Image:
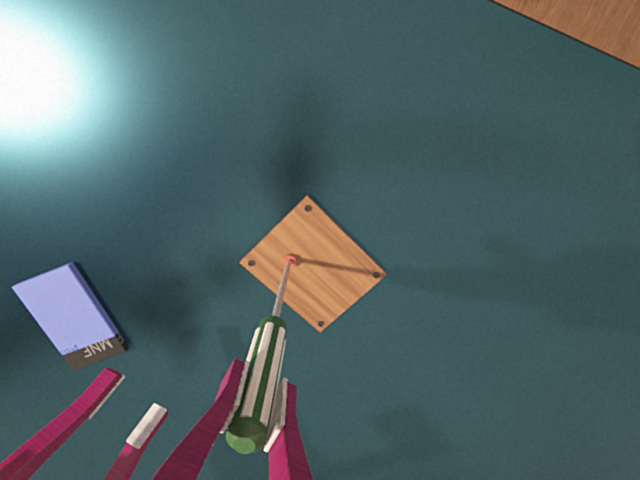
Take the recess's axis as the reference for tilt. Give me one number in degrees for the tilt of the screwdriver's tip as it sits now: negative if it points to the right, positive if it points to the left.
-3°
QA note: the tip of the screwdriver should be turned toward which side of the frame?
Left
